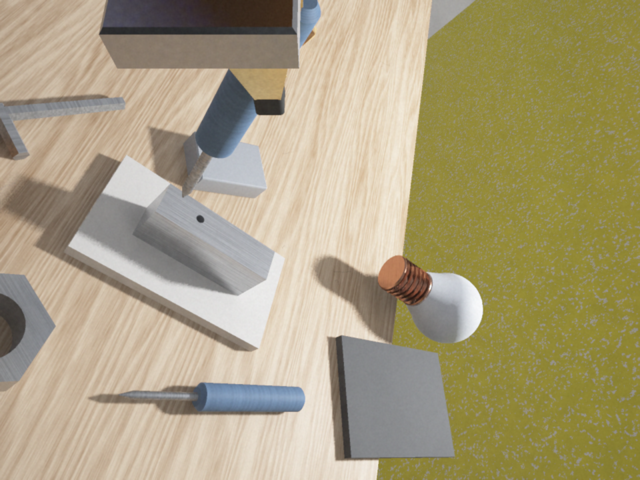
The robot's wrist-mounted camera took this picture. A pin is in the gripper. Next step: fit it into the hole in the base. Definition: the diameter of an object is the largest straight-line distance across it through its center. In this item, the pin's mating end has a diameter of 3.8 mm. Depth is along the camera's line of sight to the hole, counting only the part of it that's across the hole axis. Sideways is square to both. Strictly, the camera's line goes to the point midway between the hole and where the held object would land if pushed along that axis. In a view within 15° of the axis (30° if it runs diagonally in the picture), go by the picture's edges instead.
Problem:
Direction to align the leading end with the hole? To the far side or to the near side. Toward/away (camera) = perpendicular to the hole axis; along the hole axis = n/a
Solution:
far side

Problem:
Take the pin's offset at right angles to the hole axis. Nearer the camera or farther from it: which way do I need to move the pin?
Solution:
Farther from it.

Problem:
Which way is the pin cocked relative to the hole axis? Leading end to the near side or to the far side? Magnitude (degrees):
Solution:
7° to the far side

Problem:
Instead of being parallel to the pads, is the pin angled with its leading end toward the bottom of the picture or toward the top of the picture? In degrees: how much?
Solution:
5° down

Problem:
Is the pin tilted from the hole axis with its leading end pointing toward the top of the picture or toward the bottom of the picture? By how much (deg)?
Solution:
8° down

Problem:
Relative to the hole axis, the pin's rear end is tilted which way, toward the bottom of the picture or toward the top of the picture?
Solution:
up
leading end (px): (182, 197)
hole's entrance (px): (200, 219)
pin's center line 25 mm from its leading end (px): (203, 160)
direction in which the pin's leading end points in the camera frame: [-0.49, 0.41, 0.77]
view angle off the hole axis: 39°
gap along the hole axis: 37 mm
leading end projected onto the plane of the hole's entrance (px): (141, 236)
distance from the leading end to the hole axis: 31 mm
